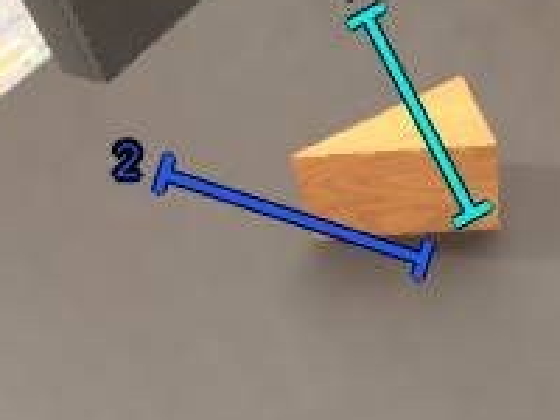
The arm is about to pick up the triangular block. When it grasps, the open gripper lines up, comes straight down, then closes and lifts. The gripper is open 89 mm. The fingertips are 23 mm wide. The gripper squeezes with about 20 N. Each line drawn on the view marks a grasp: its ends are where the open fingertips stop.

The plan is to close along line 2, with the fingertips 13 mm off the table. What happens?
A finger catches its edge, and pushes it aside.
